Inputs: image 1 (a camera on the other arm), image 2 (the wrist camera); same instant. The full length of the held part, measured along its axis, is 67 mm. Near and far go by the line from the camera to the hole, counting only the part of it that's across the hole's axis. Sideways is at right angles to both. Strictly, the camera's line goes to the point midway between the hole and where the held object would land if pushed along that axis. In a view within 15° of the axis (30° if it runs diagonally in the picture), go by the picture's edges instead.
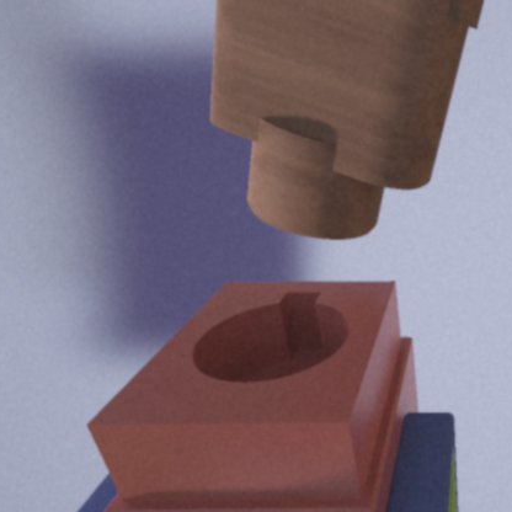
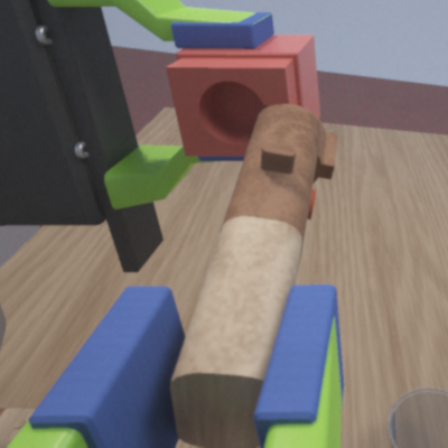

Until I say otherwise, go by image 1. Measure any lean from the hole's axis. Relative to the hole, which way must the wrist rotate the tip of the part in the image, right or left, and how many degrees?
Right, 15.8 degrees
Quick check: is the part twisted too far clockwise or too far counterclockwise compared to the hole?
clockwise
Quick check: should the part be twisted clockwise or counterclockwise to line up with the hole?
counterclockwise
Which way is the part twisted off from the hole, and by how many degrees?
Clockwise, 14.5°
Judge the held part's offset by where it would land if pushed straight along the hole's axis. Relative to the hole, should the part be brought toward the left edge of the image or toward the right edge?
It should be brought toward the left edge.
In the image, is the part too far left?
No
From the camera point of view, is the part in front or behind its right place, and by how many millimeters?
Behind, 15.2 mm
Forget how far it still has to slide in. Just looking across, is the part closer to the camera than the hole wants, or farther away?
farther away
